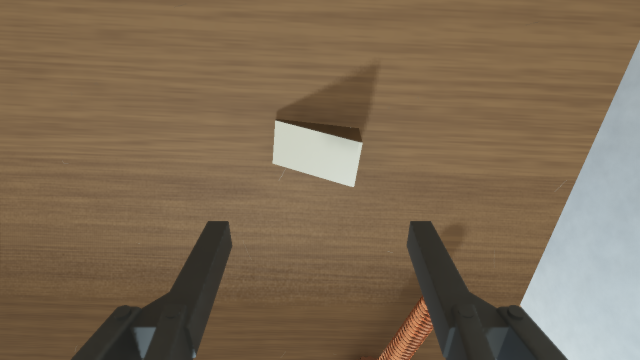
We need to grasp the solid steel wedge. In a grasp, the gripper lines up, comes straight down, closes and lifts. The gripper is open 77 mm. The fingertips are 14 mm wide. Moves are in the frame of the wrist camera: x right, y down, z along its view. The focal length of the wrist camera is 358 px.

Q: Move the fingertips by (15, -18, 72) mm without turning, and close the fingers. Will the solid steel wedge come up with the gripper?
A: No

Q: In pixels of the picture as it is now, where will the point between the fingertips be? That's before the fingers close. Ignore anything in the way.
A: (344, 188)

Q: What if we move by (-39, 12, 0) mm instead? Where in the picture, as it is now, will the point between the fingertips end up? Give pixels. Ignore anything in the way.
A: (230, 261)

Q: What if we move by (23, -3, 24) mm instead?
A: (365, 220)

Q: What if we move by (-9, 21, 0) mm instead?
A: (298, 282)

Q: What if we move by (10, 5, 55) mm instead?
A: (337, 227)

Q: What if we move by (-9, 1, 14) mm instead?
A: (299, 230)

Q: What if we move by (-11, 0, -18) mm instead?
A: (291, 241)

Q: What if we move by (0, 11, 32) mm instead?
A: (319, 246)

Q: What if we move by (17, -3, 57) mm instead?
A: (348, 213)
